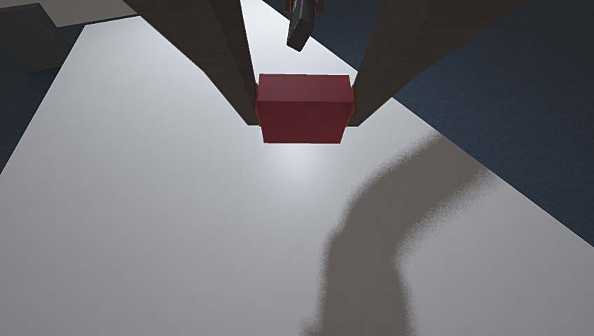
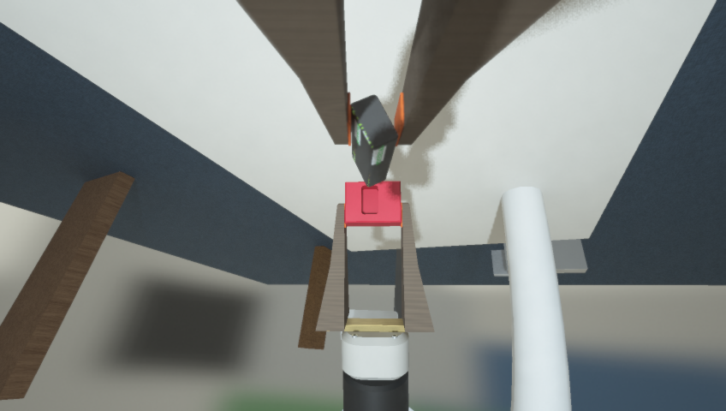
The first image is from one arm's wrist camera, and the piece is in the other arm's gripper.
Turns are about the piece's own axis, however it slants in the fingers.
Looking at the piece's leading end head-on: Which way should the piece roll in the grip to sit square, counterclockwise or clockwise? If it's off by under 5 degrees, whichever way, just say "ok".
Counterclockwise

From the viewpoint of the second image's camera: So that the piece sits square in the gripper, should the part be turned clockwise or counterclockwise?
Clockwise

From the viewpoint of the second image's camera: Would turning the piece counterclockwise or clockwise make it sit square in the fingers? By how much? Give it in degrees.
25 degrees clockwise
